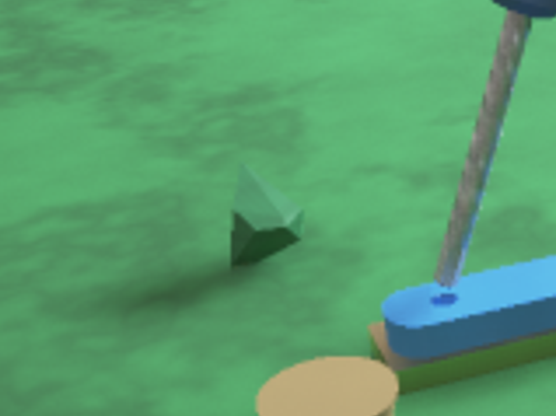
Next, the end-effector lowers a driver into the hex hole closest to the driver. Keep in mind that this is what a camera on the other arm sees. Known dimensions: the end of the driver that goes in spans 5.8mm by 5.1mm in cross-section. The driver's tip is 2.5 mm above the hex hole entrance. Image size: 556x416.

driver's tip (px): [445, 283]
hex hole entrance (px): [444, 299]
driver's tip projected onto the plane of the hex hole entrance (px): [446, 292]
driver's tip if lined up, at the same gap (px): [443, 289]
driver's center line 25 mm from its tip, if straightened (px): [433, 181]

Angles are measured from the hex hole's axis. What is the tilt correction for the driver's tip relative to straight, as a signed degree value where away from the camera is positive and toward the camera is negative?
+4°

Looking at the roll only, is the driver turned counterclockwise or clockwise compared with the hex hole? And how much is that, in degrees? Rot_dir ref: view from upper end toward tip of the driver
Can't tell exactly from this view: somewhere between 21 degrees clockwise and 42 degrees counterclockwise. I'd look again from closer, or from another side.

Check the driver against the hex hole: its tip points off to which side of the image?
Left

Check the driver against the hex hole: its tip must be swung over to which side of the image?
Right
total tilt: 21 degrees
